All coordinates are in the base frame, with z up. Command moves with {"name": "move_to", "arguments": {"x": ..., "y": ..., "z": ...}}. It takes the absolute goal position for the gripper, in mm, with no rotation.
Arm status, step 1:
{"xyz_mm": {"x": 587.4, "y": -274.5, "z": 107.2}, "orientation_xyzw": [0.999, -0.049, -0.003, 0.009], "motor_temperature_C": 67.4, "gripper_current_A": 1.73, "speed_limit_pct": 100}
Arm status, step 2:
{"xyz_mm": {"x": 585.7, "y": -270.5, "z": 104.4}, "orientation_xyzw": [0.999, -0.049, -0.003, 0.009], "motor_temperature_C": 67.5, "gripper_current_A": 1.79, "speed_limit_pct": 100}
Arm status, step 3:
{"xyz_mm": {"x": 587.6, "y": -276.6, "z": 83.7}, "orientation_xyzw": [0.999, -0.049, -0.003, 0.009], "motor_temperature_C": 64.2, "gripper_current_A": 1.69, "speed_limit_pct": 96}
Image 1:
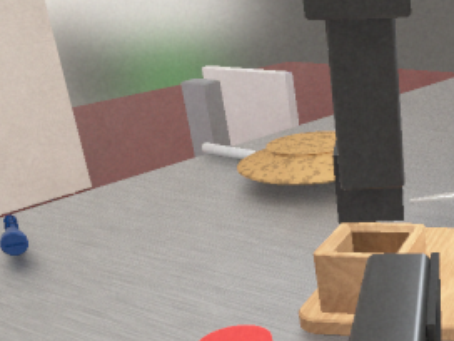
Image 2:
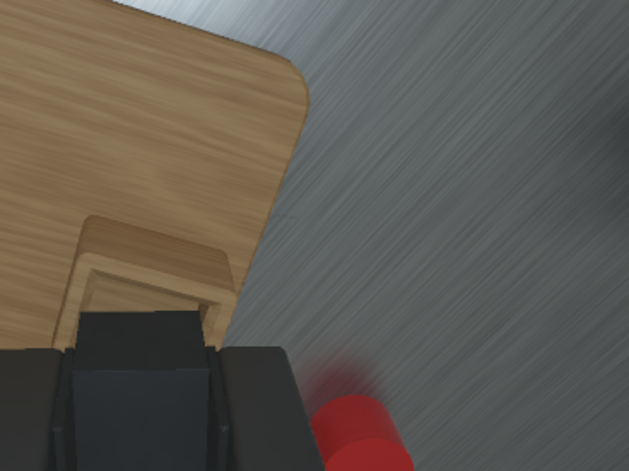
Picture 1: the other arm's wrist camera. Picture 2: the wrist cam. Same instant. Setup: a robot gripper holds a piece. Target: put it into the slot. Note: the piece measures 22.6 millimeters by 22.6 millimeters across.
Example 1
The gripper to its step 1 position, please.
{"name": "move_to", "arguments": {"x": 587.4, "y": -274.5, "z": 107.2}}
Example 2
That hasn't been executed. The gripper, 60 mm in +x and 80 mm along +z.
{"name": "move_to", "arguments": {"x": 647.6, "y": -276.6, "z": 163.7}}
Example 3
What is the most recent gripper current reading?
1.69 A
